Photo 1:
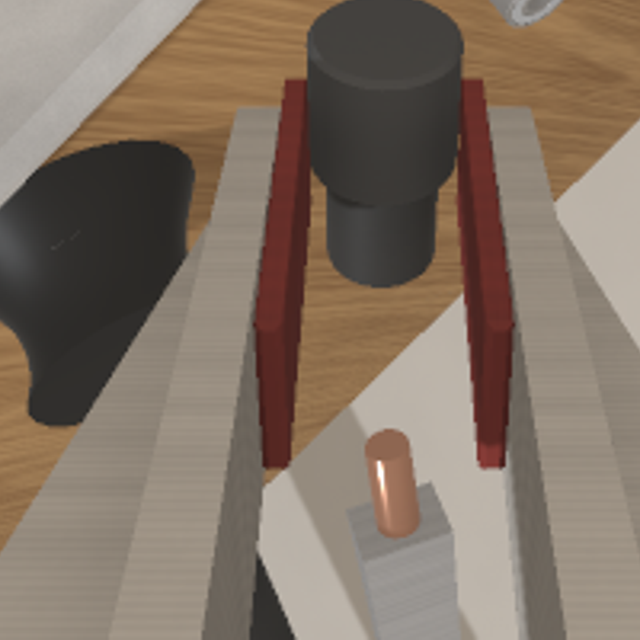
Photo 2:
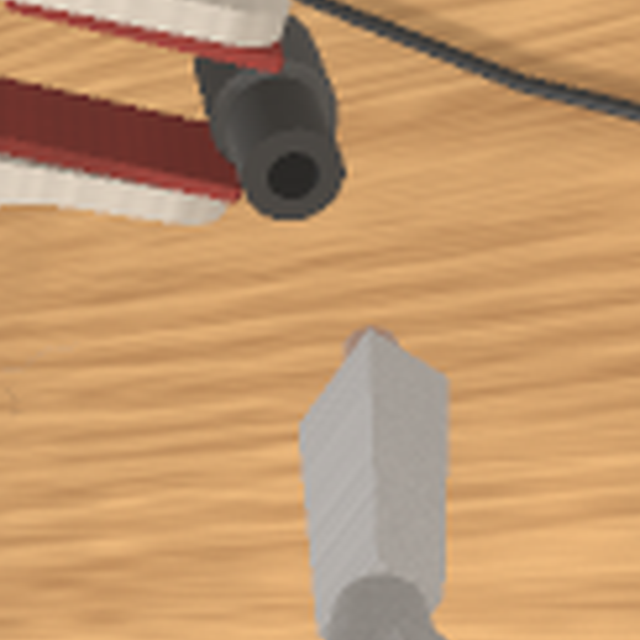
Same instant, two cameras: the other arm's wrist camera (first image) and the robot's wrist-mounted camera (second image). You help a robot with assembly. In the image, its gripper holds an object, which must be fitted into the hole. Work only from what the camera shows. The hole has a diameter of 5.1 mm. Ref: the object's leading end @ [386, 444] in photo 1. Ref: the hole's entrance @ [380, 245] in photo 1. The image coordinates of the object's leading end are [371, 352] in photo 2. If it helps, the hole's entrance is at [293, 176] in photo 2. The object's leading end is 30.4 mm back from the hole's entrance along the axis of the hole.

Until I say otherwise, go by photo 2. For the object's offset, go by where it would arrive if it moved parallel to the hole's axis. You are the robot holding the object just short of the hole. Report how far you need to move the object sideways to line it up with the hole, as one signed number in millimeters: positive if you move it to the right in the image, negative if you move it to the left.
-2 mm
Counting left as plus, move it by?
2 mm
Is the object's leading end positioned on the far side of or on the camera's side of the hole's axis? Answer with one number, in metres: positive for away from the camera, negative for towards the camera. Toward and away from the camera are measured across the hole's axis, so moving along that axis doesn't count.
0.000
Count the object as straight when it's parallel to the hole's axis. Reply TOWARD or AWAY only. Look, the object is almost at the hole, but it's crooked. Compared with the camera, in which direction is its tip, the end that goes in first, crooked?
AWAY
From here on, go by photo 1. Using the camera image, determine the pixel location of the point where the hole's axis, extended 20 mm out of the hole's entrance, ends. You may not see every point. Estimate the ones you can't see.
[377, 389]
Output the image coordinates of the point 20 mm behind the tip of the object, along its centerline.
[410, 596]
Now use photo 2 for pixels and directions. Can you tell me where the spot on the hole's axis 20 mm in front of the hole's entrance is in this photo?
[331, 291]
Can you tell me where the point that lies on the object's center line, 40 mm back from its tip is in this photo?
[379, 602]
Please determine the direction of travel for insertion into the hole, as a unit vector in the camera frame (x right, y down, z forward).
[-0.19, -0.60, 0.78]
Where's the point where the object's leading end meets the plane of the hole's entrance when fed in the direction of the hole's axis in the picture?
[309, 168]
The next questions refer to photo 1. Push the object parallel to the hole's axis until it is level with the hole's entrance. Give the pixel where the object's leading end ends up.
[392, 235]
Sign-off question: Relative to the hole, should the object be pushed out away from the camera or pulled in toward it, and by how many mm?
In toward the camera, 1 mm
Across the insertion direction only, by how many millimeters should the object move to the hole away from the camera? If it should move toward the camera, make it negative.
-1 mm
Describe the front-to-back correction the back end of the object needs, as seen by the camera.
Leaning away from the camera
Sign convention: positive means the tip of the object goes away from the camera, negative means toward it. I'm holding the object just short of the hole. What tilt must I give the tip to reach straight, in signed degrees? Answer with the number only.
-14
